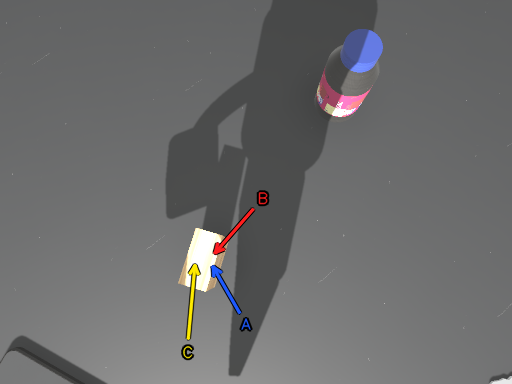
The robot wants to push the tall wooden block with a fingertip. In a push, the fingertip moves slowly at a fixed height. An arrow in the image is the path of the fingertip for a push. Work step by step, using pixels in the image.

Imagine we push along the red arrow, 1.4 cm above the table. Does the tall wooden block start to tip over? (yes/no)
Center of mass: (206, 259)
Path: (252, 209) to (215, 252)
The push is 1.4 cm up, and the edge of the base is 2.5 cm past the center of mass.
Tipping takes table friction over about 1.8, and most tables have less.
Answer: no
